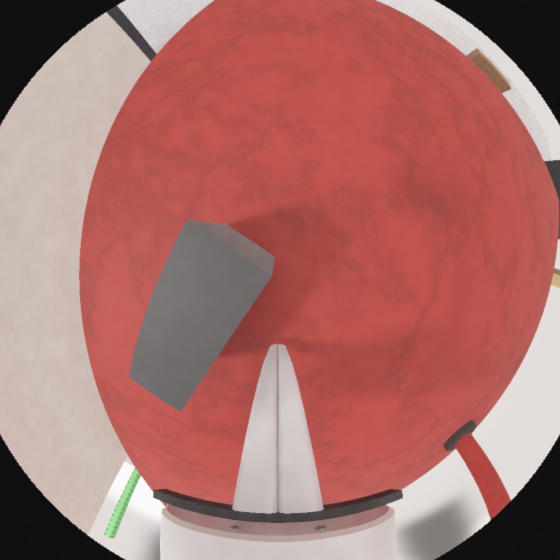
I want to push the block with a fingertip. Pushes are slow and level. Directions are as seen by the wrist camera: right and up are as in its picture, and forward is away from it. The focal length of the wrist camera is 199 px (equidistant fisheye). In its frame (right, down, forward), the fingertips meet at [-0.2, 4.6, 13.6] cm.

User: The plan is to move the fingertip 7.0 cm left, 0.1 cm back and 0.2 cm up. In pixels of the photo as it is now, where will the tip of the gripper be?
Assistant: [185, 338]

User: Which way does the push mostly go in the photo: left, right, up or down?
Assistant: left

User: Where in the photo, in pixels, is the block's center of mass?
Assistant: [198, 316]

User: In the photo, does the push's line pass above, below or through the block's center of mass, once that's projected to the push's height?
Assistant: Below it

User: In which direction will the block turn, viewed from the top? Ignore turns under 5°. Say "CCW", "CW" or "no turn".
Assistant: CW

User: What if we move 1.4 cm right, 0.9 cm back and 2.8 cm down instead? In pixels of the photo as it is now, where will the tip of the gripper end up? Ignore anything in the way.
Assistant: [297, 384]
